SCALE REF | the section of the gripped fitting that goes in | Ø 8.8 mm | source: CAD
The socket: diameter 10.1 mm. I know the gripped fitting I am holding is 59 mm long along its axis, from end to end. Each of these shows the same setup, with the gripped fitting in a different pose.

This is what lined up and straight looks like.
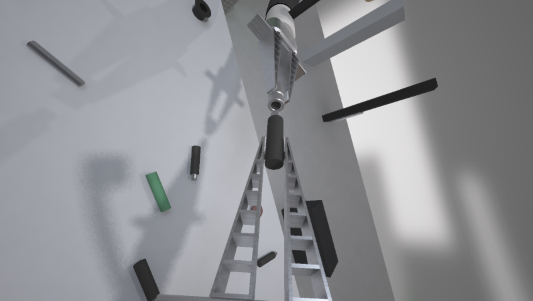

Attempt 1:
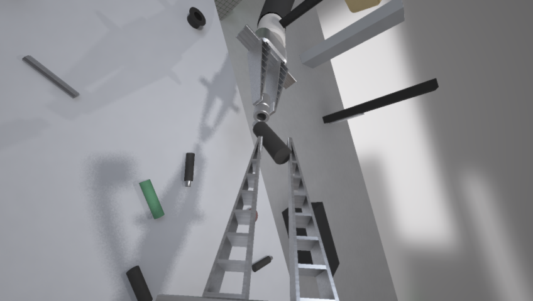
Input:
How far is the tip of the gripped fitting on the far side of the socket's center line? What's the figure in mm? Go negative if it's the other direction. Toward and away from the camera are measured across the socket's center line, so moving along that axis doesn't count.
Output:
0
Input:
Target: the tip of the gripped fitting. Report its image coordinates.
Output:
[256, 124]
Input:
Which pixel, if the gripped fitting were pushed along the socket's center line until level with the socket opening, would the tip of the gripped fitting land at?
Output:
[257, 116]
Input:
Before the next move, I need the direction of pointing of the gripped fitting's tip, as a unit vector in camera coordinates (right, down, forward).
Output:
[-0.37, -0.51, 0.78]

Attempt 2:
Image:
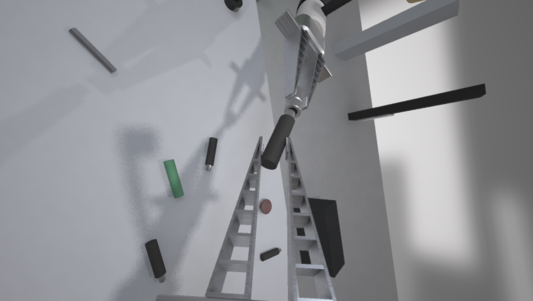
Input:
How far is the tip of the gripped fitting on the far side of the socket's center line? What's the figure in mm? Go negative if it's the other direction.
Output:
-4
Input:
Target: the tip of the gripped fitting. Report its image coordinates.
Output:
[290, 112]
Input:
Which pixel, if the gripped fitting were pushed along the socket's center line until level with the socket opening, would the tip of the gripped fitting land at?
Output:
[291, 108]
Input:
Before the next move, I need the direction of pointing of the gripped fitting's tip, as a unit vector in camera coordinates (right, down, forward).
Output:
[0.36, -0.78, 0.52]

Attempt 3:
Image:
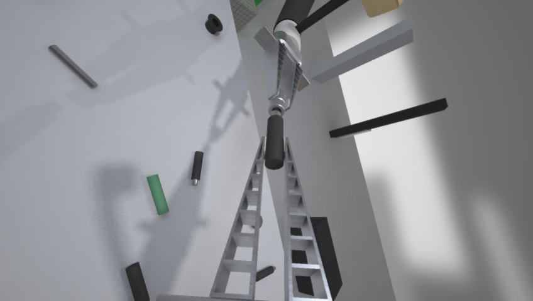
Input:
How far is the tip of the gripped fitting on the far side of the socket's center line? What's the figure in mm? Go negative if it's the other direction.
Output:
-4
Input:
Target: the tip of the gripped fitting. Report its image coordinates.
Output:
[275, 113]
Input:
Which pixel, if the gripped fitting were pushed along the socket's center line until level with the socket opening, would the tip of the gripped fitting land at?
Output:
[276, 107]
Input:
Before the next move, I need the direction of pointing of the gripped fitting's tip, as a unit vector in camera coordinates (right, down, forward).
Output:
[0.05, -0.77, 0.64]

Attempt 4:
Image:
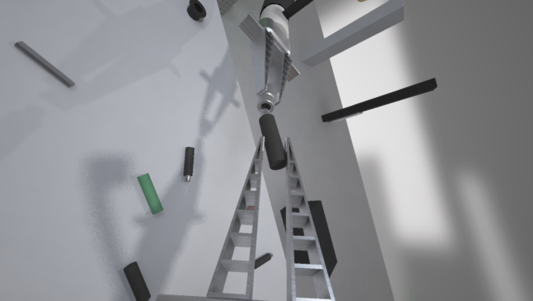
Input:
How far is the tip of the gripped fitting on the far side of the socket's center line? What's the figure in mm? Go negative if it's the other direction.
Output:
-2
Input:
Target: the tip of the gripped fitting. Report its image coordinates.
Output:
[264, 112]
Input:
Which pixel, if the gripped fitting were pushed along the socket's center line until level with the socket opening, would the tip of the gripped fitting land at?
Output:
[265, 106]
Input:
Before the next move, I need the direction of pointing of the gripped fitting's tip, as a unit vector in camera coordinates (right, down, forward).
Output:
[-0.19, -0.80, 0.57]

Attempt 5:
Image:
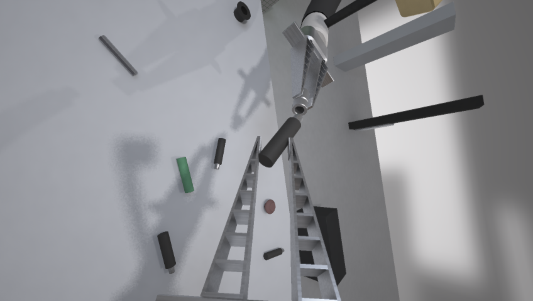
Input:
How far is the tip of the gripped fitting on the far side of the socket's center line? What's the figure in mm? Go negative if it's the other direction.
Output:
-13
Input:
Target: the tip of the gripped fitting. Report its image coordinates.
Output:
[298, 117]
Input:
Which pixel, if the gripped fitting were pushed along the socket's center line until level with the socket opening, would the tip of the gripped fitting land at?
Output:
[301, 99]
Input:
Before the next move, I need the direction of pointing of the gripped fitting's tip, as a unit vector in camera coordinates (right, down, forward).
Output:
[0.52, -0.66, 0.54]
